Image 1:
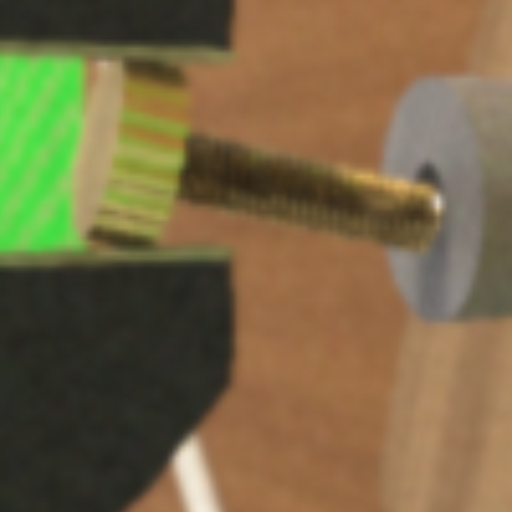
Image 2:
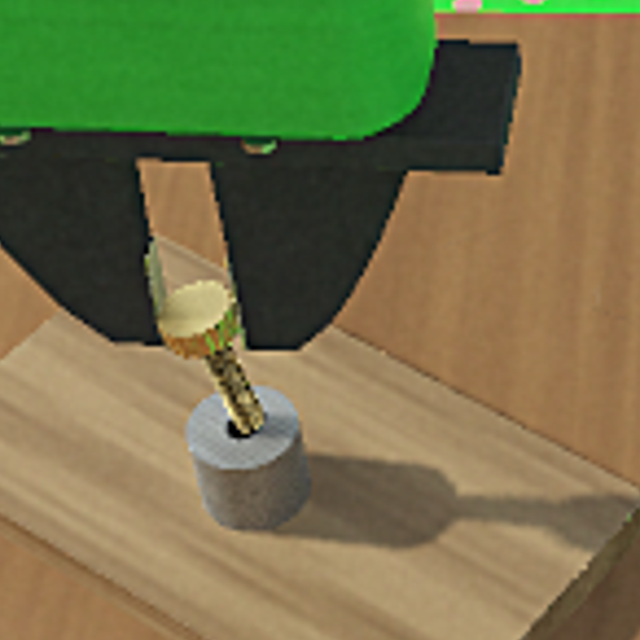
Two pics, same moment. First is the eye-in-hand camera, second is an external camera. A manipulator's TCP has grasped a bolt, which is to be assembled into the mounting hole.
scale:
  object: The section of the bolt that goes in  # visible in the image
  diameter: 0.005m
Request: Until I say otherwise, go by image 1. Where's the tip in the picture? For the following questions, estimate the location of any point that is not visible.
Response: [425, 220]
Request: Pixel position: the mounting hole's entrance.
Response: [428, 200]
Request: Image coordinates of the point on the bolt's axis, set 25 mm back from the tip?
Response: [102, 146]
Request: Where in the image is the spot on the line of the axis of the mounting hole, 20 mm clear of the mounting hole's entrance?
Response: [170, 204]
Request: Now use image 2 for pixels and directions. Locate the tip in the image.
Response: [251, 420]
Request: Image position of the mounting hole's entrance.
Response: [242, 426]
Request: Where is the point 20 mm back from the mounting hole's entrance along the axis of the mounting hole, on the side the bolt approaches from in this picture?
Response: [222, 340]
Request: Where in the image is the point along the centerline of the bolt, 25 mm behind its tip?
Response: [194, 311]
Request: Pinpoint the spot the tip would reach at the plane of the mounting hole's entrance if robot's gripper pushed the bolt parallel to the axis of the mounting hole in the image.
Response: [252, 423]
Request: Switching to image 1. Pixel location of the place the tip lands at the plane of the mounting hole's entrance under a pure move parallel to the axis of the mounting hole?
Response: [432, 220]
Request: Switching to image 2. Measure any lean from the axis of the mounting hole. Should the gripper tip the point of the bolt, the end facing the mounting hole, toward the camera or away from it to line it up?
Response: Away from it
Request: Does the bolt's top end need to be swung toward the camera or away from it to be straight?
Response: The top end needs to be swung toward the camera.
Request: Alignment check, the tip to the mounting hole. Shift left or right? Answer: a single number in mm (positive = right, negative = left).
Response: -1.6
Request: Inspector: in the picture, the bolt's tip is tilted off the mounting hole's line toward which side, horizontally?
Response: Right
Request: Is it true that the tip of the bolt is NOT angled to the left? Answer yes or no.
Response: yes
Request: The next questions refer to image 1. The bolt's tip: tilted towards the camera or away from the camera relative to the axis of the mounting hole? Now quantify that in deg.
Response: away, 1°
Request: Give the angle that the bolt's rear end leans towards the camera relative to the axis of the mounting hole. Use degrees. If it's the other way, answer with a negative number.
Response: 1
